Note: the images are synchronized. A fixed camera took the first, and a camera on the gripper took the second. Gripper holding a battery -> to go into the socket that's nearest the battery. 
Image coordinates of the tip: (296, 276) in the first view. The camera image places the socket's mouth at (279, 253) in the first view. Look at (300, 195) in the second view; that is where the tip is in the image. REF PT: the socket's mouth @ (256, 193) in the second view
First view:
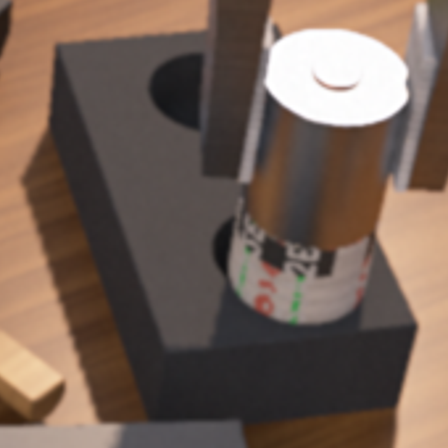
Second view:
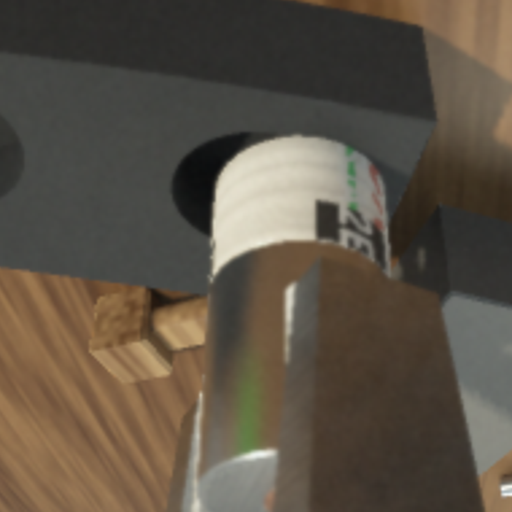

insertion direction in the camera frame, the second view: [0.00, -0.81, 0.58]
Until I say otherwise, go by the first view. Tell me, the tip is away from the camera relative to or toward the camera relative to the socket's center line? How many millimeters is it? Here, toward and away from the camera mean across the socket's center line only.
toward, 5 mm
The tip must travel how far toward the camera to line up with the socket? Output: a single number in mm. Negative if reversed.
-5
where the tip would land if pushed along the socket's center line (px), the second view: (300, 194)
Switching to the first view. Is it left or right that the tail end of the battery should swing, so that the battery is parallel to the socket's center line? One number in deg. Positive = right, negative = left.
0.0
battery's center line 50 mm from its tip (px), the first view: (336, 75)
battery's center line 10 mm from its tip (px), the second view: (300, 245)
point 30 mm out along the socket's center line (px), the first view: (302, 137)
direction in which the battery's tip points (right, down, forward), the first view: [-0.03, 0.74, 0.68]
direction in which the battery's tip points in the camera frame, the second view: [0.00, -0.81, 0.58]
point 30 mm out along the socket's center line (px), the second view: (250, 359)
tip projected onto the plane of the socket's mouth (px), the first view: (296, 276)
